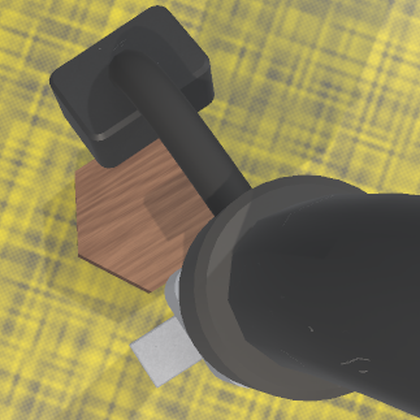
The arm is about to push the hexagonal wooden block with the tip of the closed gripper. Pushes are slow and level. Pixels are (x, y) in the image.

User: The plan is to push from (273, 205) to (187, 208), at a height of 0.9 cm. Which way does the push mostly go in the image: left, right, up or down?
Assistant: left

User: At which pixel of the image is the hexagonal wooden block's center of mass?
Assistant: (146, 212)

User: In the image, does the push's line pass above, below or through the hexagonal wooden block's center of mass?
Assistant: Through it

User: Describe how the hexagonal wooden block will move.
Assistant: It slides along with almost no turn.
